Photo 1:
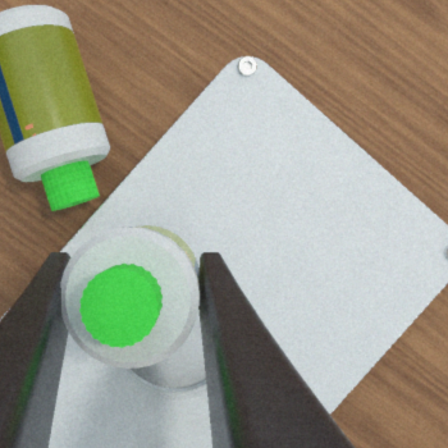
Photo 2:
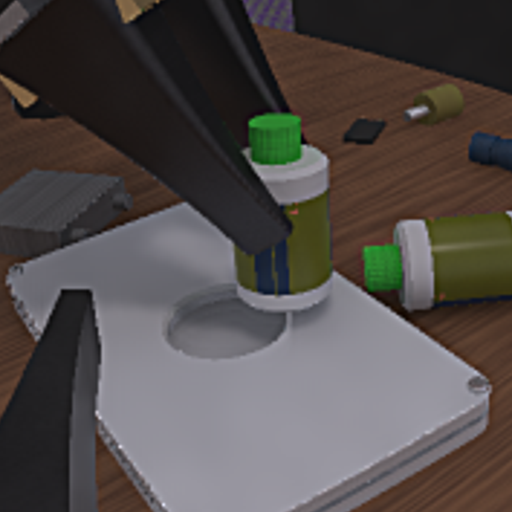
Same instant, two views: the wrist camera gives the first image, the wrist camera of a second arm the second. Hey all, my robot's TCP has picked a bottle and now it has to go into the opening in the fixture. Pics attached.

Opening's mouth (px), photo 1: (175,331)
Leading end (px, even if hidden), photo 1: (149,276)
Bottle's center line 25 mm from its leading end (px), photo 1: (139,286)
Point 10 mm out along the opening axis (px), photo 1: (177,338)
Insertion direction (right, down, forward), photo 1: [0.00, 0.00, 1.00]
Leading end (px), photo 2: (285,291)
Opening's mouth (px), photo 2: (226,318)
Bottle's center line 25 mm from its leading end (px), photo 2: (280,224)
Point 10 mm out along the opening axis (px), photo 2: (222,294)
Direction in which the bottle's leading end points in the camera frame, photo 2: [0.06, 0.87, 0.48]
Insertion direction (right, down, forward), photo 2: [0.09, 0.82, 0.56]
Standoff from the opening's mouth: 7 mm
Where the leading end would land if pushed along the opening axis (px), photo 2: (287,308)
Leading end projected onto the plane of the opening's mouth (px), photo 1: (149,273)
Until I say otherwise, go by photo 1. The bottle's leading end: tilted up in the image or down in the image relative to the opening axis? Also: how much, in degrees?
0.5° down
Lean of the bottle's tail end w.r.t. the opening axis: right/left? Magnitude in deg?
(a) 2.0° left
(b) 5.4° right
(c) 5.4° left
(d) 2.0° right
c
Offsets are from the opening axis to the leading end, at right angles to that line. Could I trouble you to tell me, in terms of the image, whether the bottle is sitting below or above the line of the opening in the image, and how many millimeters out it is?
Above, 19 mm
